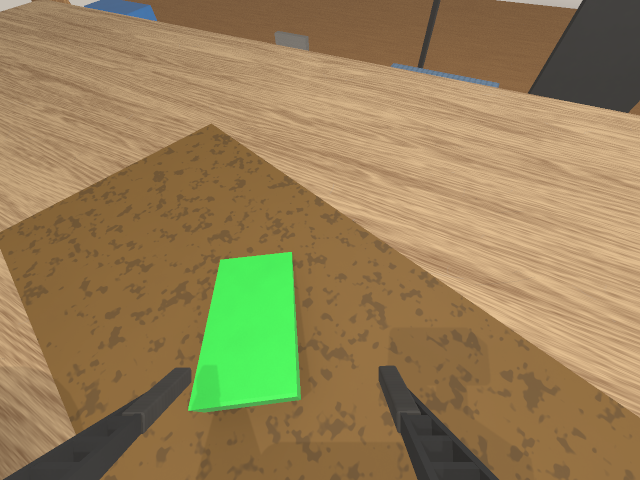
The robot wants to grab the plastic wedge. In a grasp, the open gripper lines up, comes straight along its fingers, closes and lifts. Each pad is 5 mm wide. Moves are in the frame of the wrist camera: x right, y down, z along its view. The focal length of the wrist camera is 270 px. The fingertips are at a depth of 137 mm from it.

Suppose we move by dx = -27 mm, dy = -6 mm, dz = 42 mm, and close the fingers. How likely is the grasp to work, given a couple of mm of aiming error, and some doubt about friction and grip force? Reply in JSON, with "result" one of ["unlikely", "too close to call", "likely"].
{"result": "likely"}
